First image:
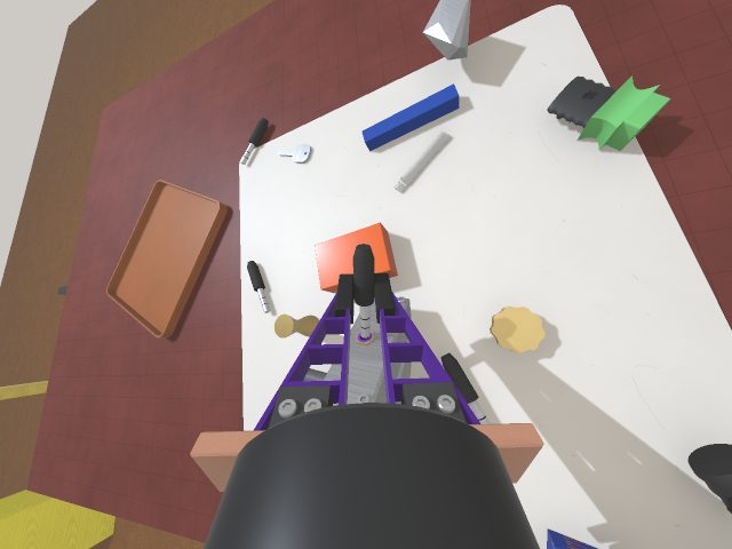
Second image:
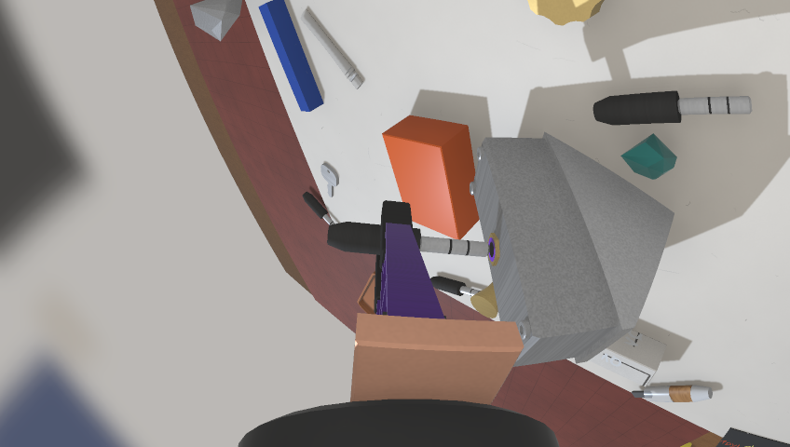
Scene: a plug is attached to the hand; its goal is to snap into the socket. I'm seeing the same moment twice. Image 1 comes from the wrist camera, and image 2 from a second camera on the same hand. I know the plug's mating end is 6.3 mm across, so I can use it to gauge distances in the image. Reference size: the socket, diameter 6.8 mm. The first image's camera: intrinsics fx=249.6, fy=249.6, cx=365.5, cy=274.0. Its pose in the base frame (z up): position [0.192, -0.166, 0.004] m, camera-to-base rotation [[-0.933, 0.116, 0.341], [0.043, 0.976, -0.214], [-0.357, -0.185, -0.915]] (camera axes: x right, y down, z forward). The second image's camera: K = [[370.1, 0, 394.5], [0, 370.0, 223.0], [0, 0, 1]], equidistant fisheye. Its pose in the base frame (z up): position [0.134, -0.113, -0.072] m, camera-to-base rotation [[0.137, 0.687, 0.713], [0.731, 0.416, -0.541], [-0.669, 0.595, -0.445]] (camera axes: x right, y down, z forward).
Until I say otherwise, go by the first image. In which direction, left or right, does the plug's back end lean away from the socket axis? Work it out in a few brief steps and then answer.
Tip at (365, 335)
50 mm back along its center line: (363, 272)
If it were straight, that would be at (351, 274)
The difference has a component of 12.7 px right
At about 1.74 px/mm, that's 12.7 / 1.74 = 7.3 mm
Its back end leans asin(7.3 / 50) = 8° that way, so its tip points left
So: Right
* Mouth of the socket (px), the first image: (364, 336)
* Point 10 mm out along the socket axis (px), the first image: (362, 326)
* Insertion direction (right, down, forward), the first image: [0.16, 0.83, 0.53]
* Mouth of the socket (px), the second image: (491, 249)
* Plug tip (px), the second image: (487, 249)
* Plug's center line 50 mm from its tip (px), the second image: (369, 238)
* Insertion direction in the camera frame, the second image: [1.00, -0.04, 0.02]
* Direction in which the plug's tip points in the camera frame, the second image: [0.99, 0.10, 0.08]
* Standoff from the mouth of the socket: 2.1 mm
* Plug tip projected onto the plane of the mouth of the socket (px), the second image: (492, 249)
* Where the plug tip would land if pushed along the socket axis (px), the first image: (365, 337)
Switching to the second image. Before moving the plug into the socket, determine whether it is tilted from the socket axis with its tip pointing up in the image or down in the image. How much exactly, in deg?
Down, 7 degrees
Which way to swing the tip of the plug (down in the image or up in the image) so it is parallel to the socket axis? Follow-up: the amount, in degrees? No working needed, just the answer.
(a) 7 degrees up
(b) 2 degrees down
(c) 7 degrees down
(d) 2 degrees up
a
